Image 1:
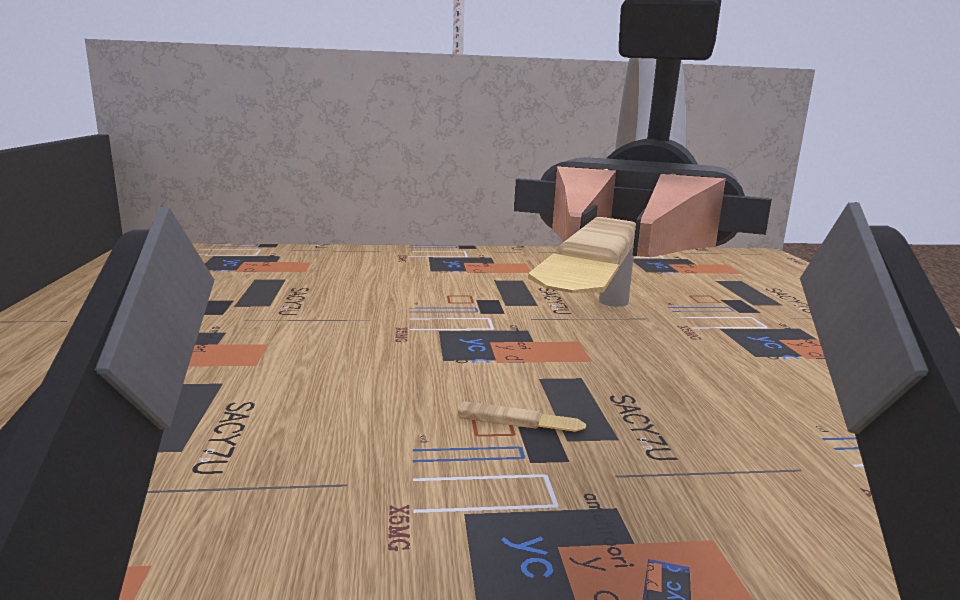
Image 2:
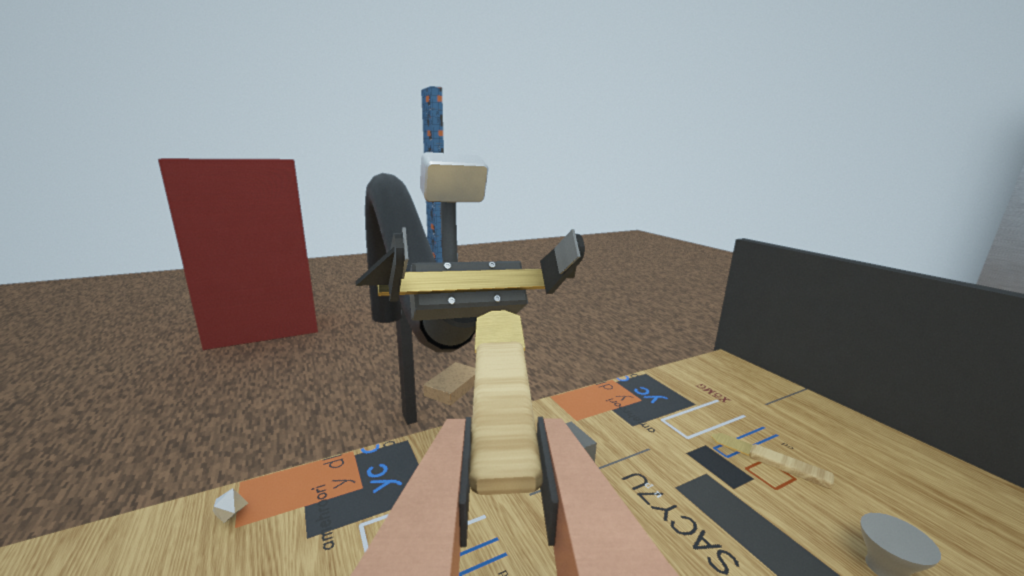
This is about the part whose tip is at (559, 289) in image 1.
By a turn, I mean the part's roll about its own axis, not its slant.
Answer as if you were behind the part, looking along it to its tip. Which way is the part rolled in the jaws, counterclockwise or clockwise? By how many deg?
Counterclockwise, 3°
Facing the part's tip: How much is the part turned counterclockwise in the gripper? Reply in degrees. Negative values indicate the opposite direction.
-3
